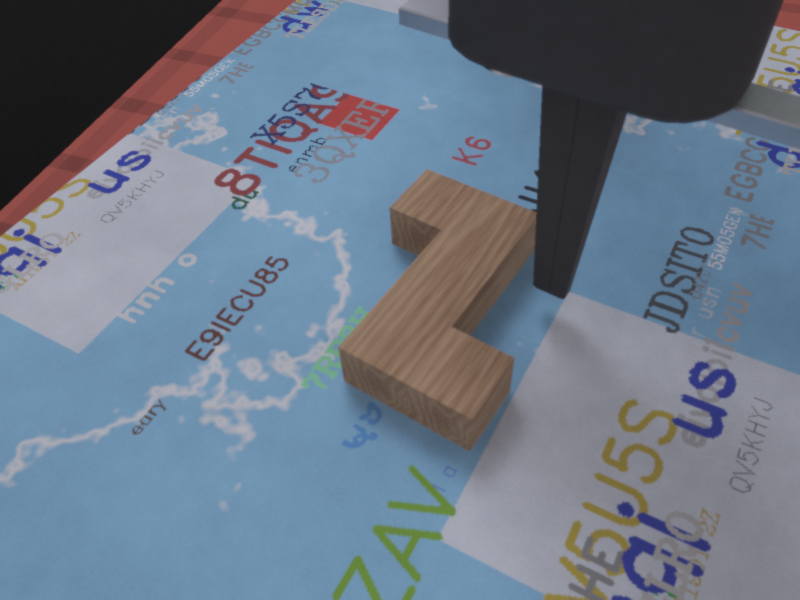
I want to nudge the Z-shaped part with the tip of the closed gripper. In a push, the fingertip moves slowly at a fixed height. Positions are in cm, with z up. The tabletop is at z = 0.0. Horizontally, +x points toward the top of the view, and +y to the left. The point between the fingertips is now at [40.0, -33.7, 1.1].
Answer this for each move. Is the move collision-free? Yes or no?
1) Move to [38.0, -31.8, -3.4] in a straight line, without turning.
No
